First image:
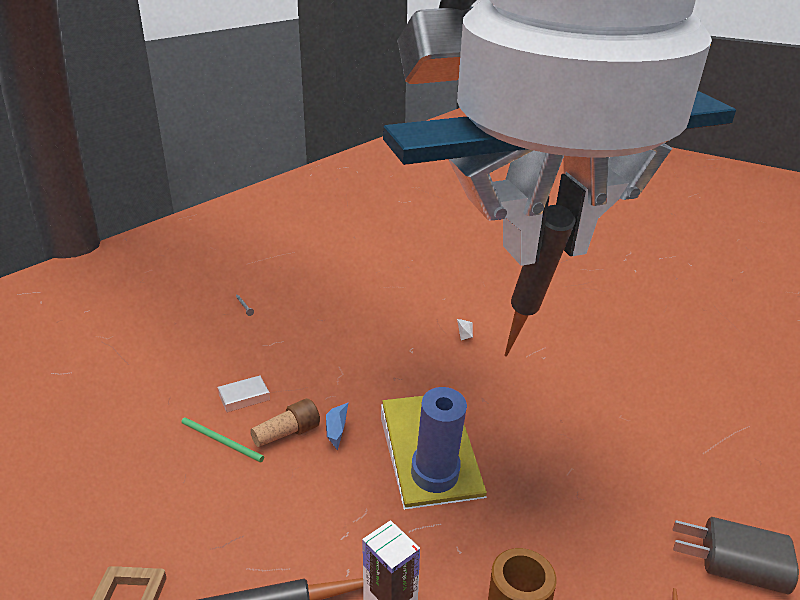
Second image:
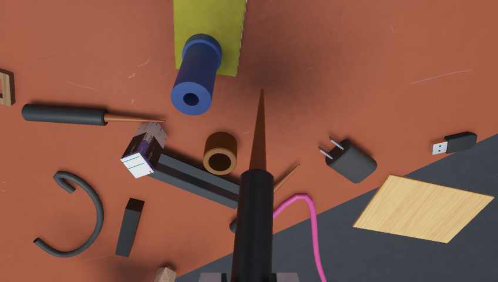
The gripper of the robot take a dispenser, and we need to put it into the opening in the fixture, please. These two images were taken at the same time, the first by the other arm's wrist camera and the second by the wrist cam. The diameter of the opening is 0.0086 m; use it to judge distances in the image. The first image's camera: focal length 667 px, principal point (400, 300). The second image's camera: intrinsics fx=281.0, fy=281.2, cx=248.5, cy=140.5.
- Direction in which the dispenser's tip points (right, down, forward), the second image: [0.07, -0.84, 0.53]
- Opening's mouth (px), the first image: (444, 403)

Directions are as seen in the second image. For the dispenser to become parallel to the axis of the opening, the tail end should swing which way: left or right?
Right

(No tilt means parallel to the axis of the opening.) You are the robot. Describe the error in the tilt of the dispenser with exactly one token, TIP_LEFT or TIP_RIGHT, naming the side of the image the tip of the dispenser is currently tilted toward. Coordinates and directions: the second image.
TIP_RIGHT
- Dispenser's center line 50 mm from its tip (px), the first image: (526, 299)
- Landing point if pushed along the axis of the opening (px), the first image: (502, 369)
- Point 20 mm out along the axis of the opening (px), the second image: (185, 122)
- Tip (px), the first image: (505, 355)
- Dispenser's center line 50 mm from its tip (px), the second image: (256, 183)
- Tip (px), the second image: (262, 89)
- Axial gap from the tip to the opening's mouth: 1.0 cm
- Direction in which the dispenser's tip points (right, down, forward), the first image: [-0.06, 0.57, 0.82]

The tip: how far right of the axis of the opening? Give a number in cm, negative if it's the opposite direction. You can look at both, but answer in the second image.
3.6

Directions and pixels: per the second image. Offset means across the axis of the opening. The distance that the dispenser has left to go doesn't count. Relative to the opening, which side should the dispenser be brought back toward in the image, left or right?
Left

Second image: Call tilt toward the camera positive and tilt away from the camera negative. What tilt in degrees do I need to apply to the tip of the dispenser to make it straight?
-14.7°
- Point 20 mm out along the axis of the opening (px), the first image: (448, 375)

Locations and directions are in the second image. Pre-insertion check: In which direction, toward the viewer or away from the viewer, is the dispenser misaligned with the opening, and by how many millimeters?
Toward the viewer, 19 mm

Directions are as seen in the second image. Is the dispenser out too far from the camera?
No
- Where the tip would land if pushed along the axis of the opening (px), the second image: (261, 78)
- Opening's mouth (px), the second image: (191, 99)
